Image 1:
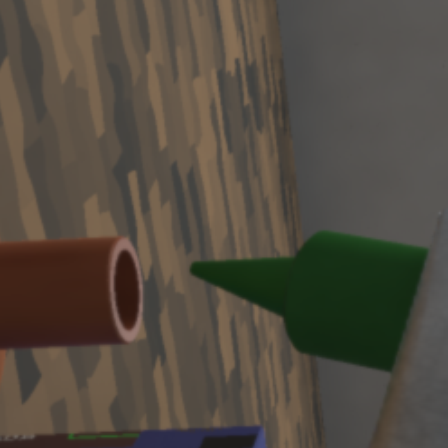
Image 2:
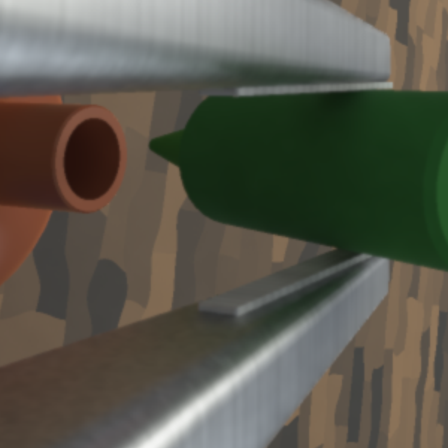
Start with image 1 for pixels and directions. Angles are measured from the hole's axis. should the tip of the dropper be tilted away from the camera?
no
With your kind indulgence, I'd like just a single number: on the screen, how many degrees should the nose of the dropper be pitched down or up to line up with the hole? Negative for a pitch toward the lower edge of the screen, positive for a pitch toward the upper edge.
-12°
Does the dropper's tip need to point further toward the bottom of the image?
Yes
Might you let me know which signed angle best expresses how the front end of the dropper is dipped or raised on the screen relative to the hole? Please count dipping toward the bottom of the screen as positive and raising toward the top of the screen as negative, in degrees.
-12°
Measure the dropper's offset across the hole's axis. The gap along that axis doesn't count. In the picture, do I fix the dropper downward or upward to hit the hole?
Fix it downward in the picture.
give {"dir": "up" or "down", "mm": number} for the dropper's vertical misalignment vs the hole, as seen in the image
{"dir": "up", "mm": 3.2}
